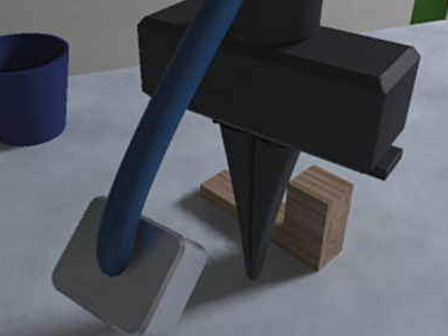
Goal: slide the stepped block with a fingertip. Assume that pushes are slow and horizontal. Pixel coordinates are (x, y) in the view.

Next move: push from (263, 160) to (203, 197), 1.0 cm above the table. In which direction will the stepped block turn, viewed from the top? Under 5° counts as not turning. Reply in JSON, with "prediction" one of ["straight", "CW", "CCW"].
{"prediction": "CCW"}
